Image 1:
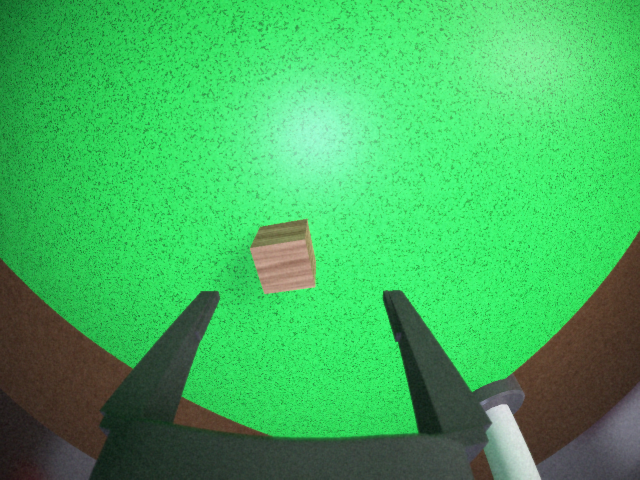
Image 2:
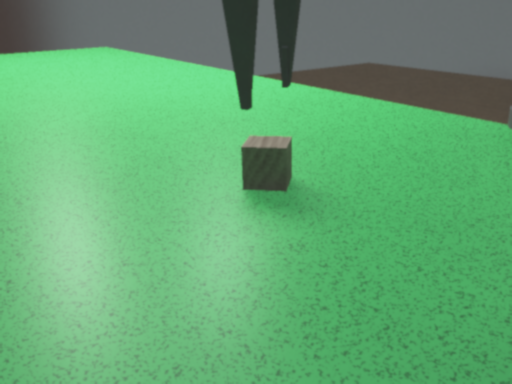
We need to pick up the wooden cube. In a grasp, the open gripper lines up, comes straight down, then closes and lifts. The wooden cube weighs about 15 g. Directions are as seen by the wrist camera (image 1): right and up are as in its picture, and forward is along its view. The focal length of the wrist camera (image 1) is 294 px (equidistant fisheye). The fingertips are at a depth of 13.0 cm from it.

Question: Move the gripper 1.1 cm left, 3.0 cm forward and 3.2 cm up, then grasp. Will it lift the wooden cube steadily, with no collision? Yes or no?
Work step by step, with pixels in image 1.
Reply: Open fingertips: [218, 228] and [351, 226]
Their height above the table: 1.7 cm
Way in: clear.
The fingers overlap it by 1.3 cm from their tips.
They meet a corner or a slope.
That's too steep for friction to hold.
Answer: No
